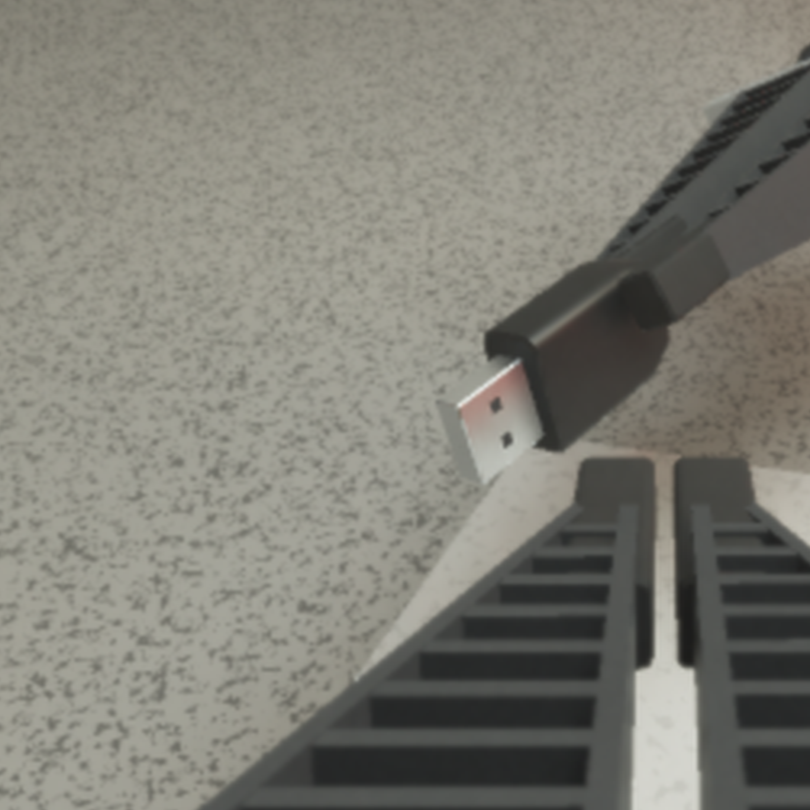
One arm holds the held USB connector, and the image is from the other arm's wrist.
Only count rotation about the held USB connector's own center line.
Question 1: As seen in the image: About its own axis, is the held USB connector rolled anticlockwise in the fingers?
no
